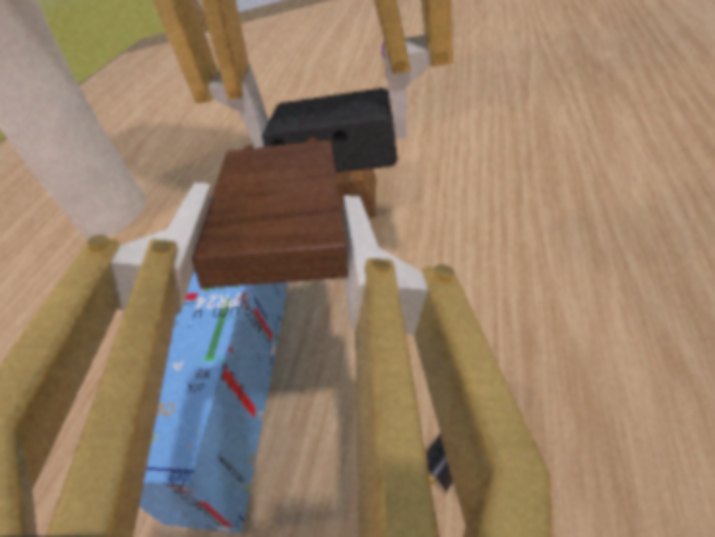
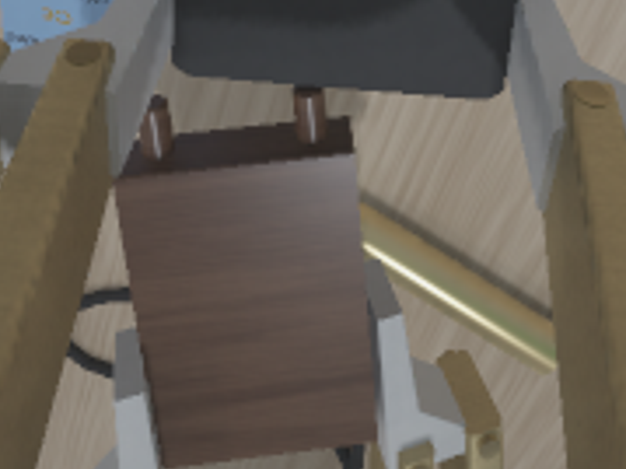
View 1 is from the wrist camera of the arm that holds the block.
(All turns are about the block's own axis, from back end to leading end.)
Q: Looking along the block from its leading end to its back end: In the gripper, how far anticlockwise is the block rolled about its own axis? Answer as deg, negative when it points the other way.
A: -12
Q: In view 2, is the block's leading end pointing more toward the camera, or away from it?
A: Toward
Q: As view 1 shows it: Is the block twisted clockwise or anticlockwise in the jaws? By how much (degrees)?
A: Anticlockwise, 12°
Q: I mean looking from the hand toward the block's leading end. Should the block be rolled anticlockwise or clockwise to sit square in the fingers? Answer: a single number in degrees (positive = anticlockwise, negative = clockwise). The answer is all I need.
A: -12
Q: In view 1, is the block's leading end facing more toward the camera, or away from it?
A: Away
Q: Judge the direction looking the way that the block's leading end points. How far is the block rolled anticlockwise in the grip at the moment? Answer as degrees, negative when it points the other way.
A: 12
